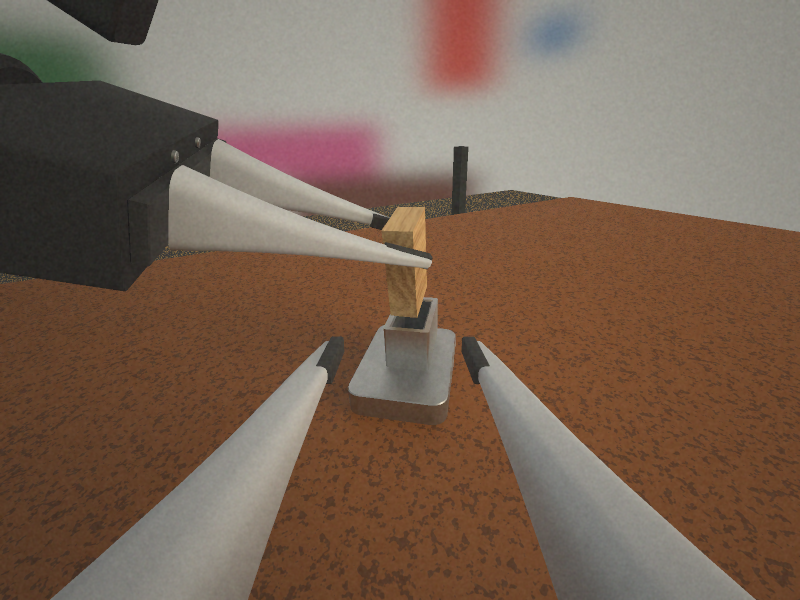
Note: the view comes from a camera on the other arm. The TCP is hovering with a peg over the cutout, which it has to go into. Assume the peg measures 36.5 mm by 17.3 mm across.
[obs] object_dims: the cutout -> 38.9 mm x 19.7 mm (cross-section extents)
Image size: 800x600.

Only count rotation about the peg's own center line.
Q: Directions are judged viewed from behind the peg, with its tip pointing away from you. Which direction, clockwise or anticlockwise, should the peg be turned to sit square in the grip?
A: Anticlockwise
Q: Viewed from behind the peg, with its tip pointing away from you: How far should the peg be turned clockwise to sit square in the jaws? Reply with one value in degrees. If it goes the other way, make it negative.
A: -26
